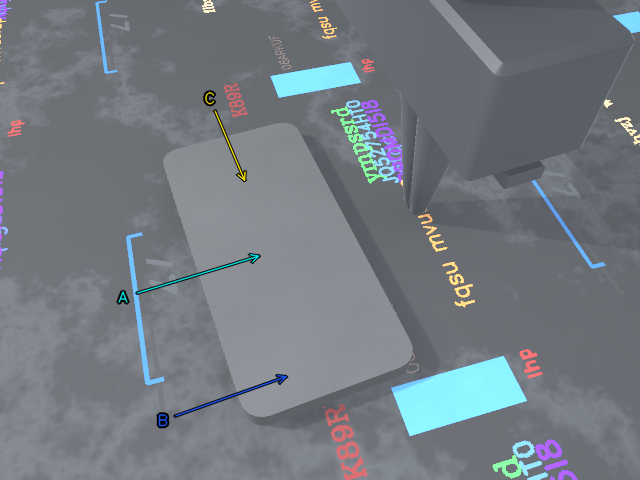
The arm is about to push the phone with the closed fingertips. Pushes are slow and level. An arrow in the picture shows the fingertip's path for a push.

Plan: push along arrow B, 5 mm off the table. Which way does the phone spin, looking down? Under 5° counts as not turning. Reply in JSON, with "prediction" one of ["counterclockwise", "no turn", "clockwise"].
{"prediction": "counterclockwise"}
